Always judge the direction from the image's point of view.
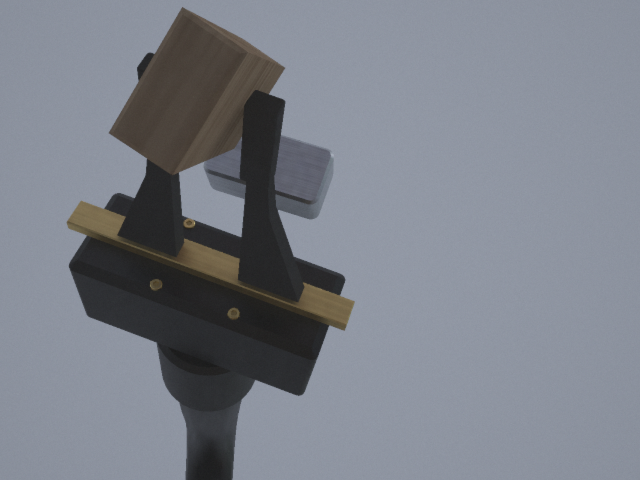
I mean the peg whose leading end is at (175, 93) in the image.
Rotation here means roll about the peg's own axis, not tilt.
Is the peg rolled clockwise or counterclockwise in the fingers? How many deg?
Clockwise, 15°
